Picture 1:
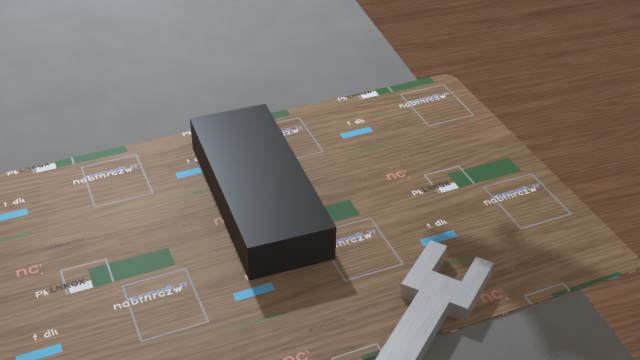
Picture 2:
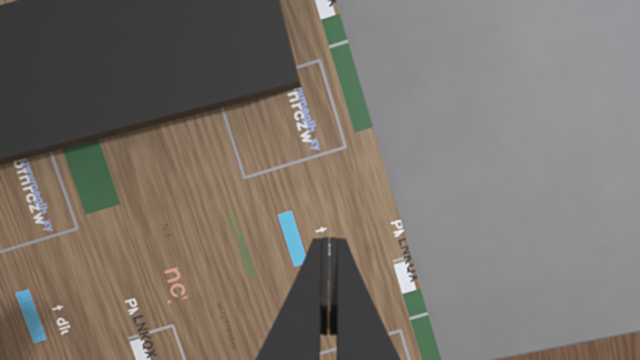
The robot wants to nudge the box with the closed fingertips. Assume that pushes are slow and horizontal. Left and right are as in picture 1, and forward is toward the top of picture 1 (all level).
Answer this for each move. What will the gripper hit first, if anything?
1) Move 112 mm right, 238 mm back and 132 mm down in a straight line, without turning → Nothing
